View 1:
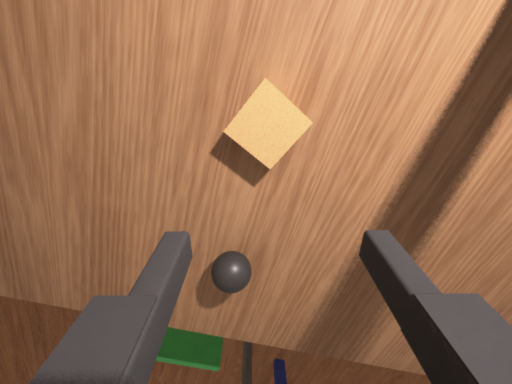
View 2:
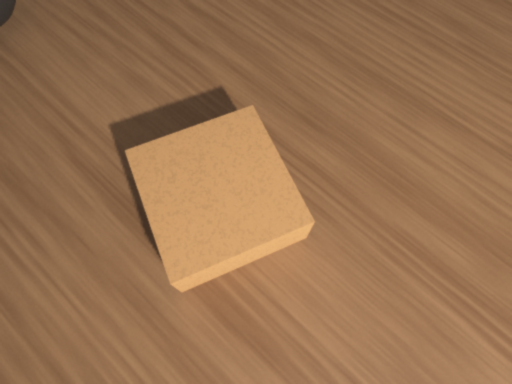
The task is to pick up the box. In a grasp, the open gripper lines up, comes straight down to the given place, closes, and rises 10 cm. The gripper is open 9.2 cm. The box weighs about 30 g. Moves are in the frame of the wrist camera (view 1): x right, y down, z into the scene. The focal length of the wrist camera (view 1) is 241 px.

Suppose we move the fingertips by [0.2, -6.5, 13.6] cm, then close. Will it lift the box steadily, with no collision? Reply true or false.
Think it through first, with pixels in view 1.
Open fingertips: [225, 158] and [308, 158]
Their height above the table: 2.9 cm
Way in: clear.
Between the pads: nothing. They close 0.3 cm short of it.
Answer: false

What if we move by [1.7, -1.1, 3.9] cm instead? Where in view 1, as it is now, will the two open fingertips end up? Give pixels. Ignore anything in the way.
[230, 216] and [360, 216]

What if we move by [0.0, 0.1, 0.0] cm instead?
[191, 245] and [361, 244]

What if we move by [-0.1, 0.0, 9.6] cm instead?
[217, 222] and [315, 221]

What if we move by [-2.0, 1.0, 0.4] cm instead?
[157, 261] and [321, 260]
